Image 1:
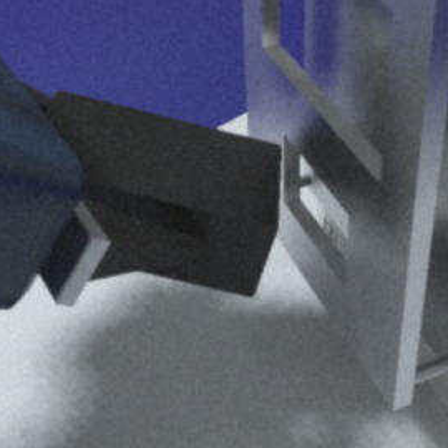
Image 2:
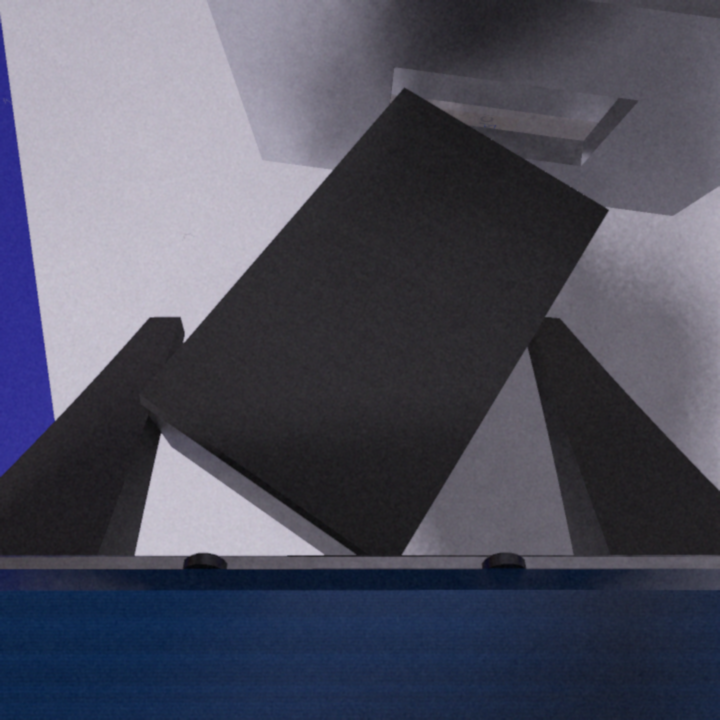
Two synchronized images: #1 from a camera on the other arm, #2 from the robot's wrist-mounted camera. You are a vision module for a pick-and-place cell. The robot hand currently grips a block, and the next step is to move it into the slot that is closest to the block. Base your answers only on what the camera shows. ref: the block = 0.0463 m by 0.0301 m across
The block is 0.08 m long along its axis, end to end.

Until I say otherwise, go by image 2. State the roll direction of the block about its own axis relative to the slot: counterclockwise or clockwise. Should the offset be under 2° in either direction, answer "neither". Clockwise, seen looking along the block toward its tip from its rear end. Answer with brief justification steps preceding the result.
Across its tip, its midline runs from (397, 138) to (573, 245)
Matched to the slot, that would run from (397, 138) to (573, 245)
So it's rolled about 0°
Final answer: neither
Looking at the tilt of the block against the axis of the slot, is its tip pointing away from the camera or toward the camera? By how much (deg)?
22° away
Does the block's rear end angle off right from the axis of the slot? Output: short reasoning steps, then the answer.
Tip at (484, 191)
50 mm back along its center line: (357, 367)
If it were straight, that would be at (456, 422)
The difference has a component of 97.6 px left
At about 5.06 px/mm, that's 97.6 / 5.06 = 19.3 mm
Its rear end leans asin(19.3 / 50) = 23° that way, so its tip points right
Final answer: No
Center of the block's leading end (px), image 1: (269, 219)
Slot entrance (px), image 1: (313, 208)
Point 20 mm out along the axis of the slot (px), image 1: (259, 225)
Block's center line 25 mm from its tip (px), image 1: (196, 201)
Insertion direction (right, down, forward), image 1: [0.92, -0.26, 0.29]
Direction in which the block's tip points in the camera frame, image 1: [0.97, 0.24, 0.09]
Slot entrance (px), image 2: (497, 122)
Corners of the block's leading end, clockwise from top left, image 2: (409, 90), (604, 206), (547, 277), (387, 178)
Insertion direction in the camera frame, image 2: [0.14, -0.99, 0.10]
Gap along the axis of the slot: 15.9 mm
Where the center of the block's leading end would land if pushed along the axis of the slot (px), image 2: (492, 121)
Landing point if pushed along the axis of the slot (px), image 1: (311, 206)
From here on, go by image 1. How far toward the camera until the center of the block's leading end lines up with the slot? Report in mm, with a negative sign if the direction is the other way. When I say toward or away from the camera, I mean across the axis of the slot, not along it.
0.8
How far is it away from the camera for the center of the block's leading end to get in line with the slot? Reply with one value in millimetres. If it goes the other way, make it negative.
-0.8
